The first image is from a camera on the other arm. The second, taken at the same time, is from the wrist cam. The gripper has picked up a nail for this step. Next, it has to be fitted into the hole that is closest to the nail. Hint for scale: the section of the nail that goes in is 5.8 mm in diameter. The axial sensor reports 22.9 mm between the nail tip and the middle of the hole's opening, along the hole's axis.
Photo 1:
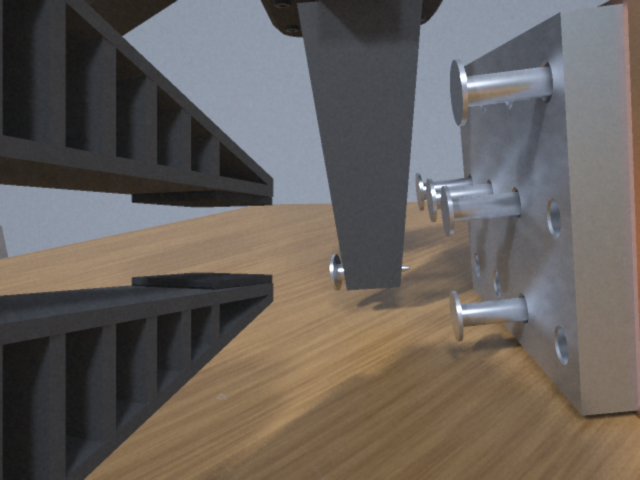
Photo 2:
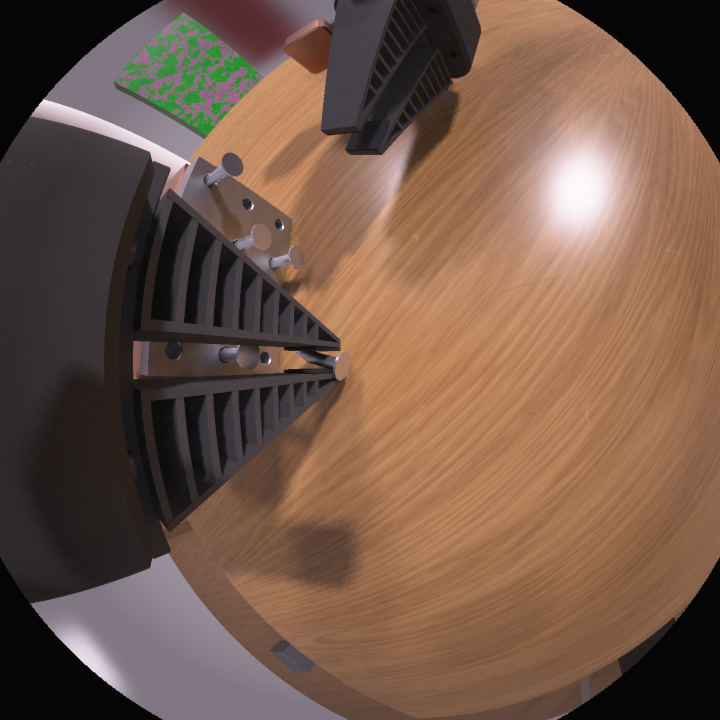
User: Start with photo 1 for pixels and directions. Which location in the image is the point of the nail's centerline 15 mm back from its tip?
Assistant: [366, 270]

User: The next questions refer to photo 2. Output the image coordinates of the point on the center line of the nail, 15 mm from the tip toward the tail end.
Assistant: [321, 360]

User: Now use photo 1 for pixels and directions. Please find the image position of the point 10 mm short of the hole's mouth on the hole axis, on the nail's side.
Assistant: [447, 267]

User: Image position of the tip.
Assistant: [409, 268]

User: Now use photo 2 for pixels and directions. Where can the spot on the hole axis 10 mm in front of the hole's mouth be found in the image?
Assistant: [279, 358]

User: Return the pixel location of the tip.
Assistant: [296, 352]

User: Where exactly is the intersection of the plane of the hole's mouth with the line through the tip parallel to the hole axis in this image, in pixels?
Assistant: [263, 353]

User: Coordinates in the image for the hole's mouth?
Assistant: [265, 358]

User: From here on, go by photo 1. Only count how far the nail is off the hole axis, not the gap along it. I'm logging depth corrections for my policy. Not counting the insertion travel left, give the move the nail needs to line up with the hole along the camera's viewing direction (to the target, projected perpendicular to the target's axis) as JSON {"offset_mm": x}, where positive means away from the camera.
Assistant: {"offset_mm": 2.7}

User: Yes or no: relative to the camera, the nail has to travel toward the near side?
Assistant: No

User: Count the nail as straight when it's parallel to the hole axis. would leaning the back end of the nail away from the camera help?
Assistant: no

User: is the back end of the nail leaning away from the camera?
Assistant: yes

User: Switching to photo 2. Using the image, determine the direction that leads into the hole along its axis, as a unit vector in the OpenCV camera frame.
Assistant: [-0.91, 0.00, 0.41]

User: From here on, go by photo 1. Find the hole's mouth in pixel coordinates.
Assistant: [476, 264]

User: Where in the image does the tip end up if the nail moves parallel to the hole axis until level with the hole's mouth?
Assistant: [478, 260]

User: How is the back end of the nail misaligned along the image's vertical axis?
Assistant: Tilted up

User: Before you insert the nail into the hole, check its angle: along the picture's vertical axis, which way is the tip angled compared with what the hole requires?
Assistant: Down

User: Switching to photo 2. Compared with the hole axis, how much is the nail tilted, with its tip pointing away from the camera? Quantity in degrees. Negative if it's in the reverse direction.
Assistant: 1.1
